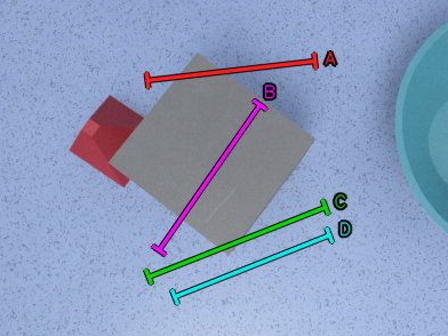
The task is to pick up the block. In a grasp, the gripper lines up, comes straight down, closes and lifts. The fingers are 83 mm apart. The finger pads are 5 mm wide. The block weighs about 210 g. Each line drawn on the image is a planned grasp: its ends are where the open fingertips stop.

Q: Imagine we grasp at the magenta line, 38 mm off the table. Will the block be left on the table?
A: No.
